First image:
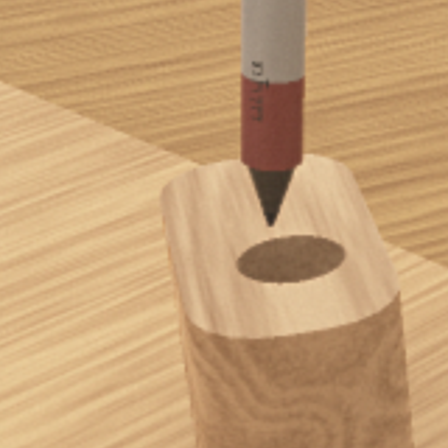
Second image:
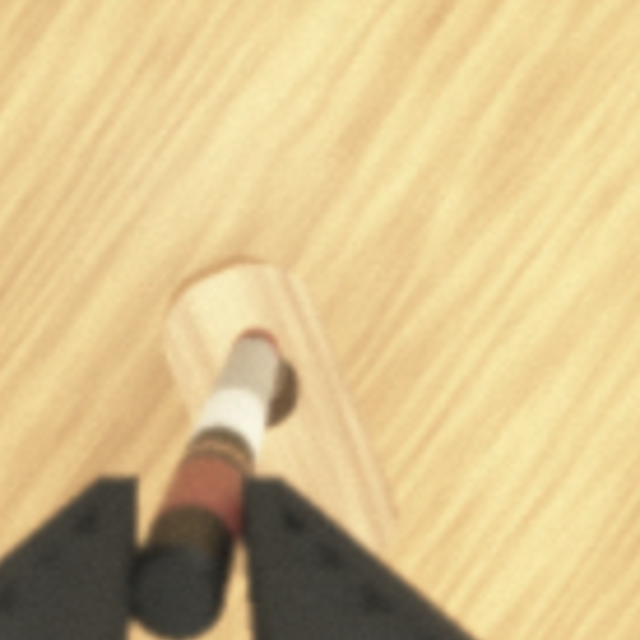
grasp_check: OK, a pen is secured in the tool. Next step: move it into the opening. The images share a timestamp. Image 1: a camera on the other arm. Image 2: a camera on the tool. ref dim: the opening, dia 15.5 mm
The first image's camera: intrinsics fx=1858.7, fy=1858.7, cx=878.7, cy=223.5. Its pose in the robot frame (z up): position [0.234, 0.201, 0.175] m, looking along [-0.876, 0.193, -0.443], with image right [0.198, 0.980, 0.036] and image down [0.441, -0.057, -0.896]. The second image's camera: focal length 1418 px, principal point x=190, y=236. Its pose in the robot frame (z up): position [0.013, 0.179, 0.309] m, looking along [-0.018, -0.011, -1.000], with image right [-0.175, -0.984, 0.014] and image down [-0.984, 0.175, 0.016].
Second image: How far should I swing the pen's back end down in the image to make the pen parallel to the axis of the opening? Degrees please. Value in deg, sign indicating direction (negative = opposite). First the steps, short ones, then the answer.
Leading end at x=258, y=342
50 mm back along its center line: x=242, y=391
If it were straight, that would be at x=279, y=374
The difference has a component of 17.4 px down in the image
At about 6.94 px/mm, that's 17.4 / 6.94 = 2.5 mm
Its back end leans asin(2.5 / 50) = 3° that way, so its leading end points up in the image
Answer: -3

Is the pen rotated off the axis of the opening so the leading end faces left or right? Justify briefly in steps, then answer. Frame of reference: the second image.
Leading end at x=258, y=342
50 mm back along its center line: x=242, y=391
If it were straight, that would be at x=279, y=374
The difference has a component of 37.4 px left
At about 6.95 px/mm, that's 37.4 / 6.95 = 5.4 mm
Its back end leans asin(5.4 / 50) = 6° that way, so its leading end points right
Answer: right

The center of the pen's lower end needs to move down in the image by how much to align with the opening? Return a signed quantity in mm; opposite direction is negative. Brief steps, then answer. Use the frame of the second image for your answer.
Leading end at x=258, y=342, opening at x=258, y=389
Gap along the axis ≈ 10.3 mm
Pushed straight in, it lands at x=255, y=337
Its miss has a component of 51.7 px up in the image
Scale that way ≈ 5.36 px/mm
Offset = 51.7 / 5.36 = 9.6 mm
Answer: 9.6
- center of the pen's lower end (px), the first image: x=270, y=225
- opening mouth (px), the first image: x=291, y=258
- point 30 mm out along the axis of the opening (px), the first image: x=269, y=69
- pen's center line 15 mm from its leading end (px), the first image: x=272, y=126
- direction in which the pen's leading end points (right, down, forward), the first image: [-0.14, 0.91, 0.39]
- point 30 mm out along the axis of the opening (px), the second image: x=269, y=411
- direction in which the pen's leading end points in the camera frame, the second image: [0.09, -0.07, 0.99]
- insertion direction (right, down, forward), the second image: [-0.01, -0.02, 1.00]
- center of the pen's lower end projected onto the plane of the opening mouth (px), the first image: x=278, y=289

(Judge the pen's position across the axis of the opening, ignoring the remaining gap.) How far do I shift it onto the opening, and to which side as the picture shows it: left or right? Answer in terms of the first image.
2.3 mm to the right

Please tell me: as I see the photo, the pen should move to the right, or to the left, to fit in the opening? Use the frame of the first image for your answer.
To the right
